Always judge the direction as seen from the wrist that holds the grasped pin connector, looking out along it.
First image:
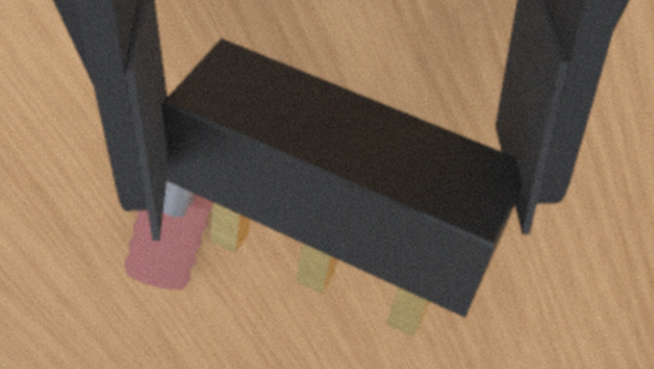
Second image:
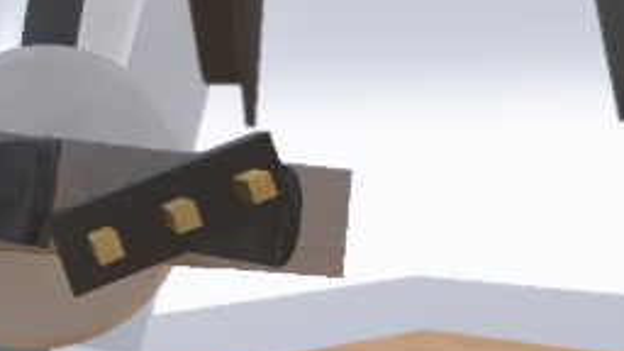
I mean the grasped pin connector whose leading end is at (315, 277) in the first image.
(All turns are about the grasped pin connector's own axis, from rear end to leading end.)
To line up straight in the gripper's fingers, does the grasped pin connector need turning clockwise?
no
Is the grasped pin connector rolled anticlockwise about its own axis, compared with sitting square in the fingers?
no
